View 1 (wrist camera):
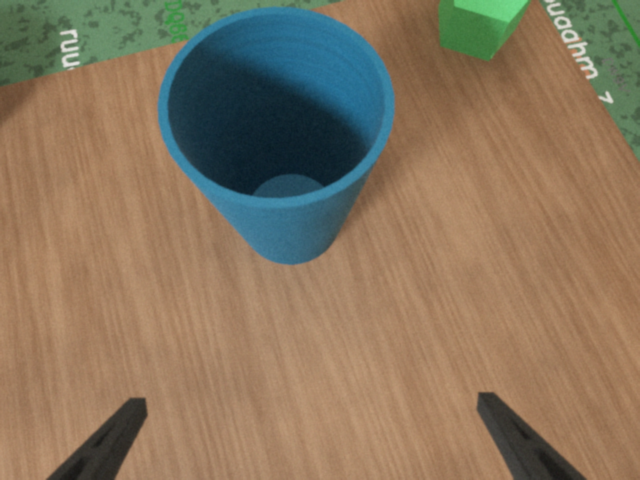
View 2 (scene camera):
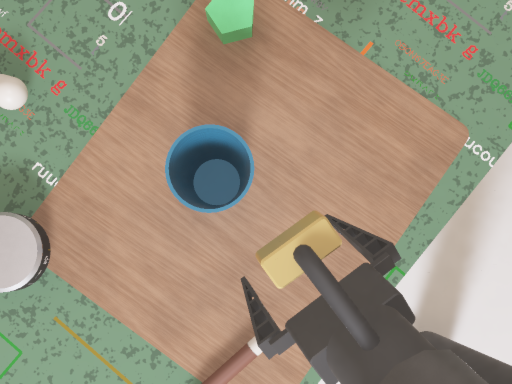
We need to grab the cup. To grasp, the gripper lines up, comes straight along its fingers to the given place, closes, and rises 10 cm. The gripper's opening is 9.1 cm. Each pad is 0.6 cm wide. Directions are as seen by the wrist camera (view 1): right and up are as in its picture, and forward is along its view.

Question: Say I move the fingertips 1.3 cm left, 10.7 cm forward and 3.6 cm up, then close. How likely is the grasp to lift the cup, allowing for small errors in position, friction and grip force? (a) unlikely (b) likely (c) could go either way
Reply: a
